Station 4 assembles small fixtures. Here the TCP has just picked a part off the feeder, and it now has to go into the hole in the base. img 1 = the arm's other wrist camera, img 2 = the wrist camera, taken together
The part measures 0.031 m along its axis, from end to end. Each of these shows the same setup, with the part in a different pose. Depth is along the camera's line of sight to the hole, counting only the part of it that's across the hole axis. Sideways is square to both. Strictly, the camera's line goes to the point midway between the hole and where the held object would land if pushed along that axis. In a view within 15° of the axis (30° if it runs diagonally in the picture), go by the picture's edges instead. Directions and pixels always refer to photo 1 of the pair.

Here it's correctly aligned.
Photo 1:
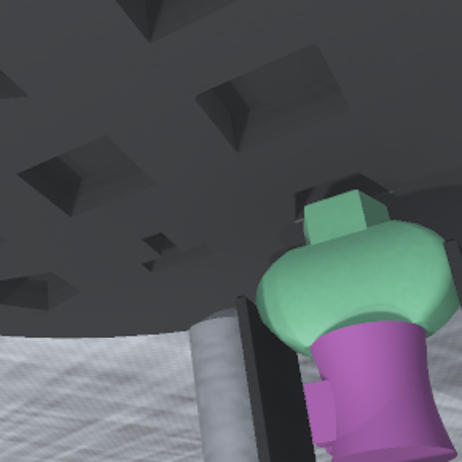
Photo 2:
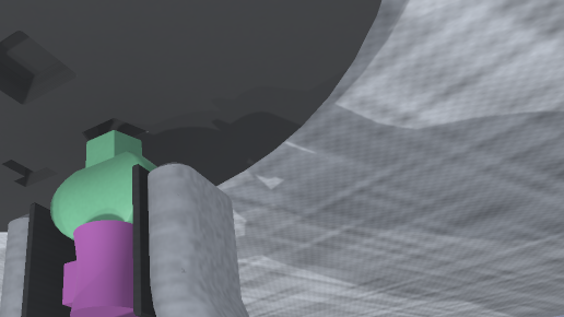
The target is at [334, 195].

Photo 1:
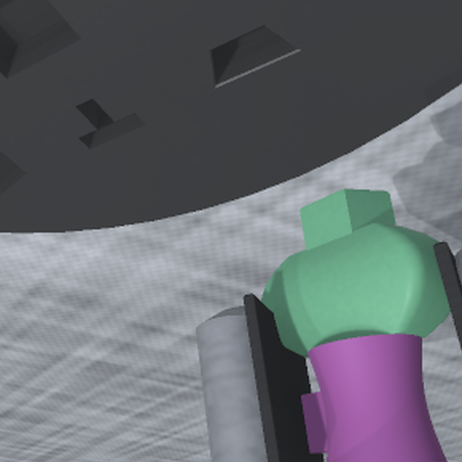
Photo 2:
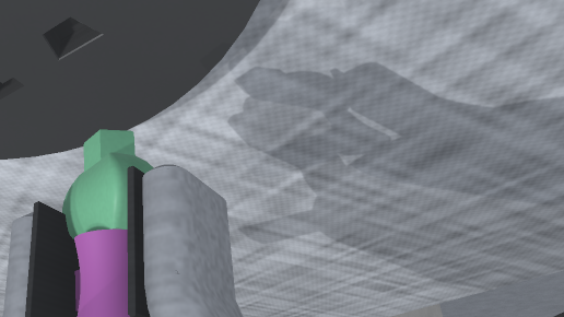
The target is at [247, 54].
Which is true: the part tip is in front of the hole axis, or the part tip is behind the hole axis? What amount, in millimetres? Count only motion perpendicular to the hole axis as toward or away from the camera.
Behind, 3.9 mm
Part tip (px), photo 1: [336, 202]

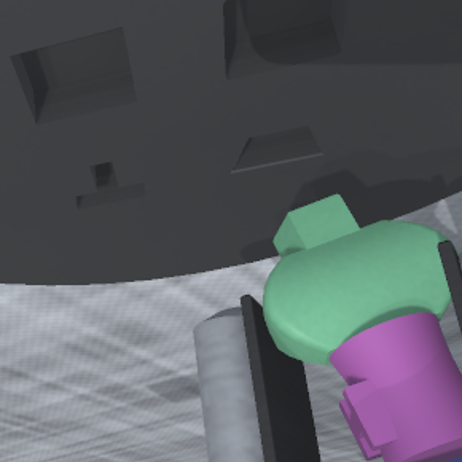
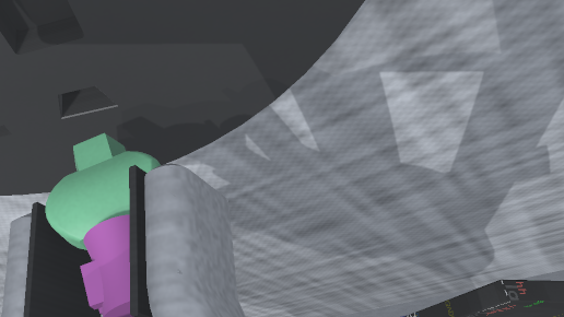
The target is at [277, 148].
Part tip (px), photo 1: [311, 214]
